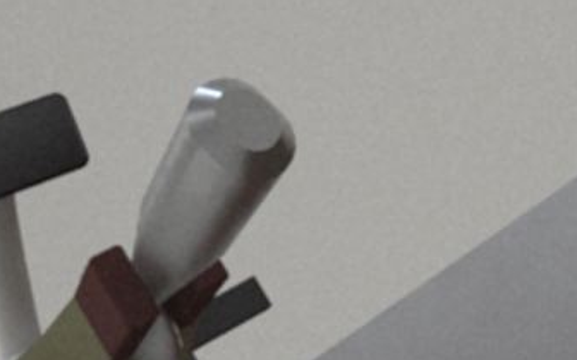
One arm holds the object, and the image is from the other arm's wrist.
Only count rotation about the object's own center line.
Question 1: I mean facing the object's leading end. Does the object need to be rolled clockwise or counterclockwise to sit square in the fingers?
Clockwise
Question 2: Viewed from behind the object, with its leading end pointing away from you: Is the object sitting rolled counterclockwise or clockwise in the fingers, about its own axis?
Clockwise
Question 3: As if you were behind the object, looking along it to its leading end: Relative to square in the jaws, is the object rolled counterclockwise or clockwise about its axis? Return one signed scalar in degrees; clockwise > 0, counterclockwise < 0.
+15
